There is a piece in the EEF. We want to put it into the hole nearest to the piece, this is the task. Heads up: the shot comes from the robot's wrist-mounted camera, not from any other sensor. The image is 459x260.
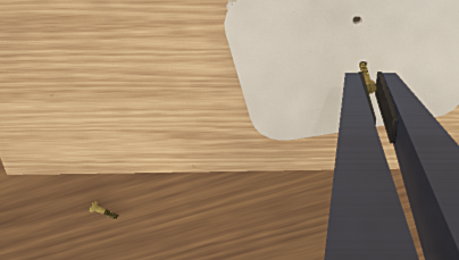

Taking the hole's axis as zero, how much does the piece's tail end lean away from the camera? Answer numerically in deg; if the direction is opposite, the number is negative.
0

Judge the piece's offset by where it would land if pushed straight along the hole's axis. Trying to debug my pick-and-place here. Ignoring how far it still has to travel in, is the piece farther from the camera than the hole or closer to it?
Closer

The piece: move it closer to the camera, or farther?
Farther

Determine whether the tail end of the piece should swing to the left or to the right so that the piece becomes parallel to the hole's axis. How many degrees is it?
0°
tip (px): (362, 65)
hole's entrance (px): (363, 65)
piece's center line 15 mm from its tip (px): (369, 86)
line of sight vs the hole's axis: 34°
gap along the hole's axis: 11.8 mm
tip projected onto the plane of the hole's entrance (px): (358, 51)
